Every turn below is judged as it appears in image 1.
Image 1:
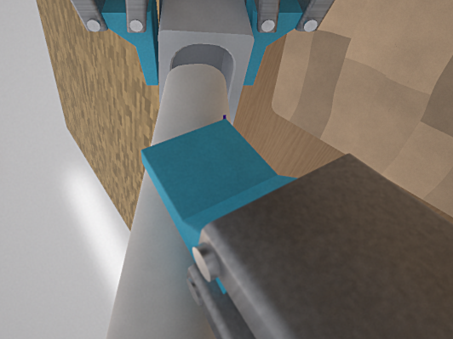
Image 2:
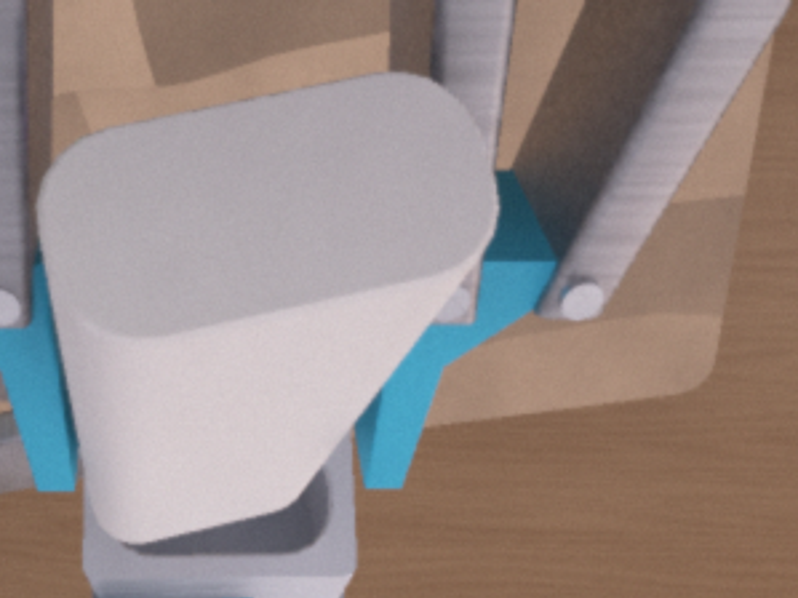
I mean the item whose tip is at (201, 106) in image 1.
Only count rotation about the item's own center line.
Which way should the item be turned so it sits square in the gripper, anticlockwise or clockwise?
Clockwise
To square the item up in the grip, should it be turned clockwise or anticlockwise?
Clockwise
